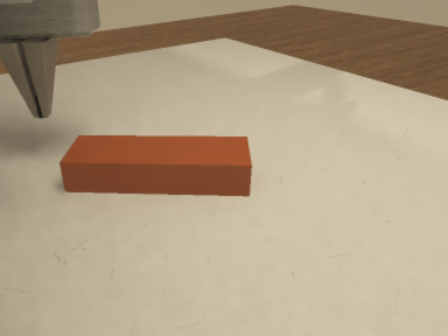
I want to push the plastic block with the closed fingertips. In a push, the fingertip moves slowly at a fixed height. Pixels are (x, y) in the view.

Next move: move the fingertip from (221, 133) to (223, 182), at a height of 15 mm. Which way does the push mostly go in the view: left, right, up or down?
down

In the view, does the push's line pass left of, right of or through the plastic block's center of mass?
Right of it

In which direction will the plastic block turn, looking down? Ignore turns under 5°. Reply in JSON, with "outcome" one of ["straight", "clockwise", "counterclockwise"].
{"outcome": "clockwise"}
